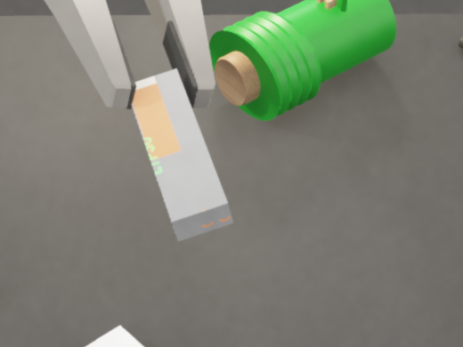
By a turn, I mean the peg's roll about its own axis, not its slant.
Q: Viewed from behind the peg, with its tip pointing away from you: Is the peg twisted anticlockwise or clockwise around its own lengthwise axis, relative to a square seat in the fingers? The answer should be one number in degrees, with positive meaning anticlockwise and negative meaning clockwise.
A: -25
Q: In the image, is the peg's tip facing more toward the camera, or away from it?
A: Toward
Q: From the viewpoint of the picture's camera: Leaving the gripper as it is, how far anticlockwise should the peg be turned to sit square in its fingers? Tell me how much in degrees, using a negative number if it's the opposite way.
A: -25
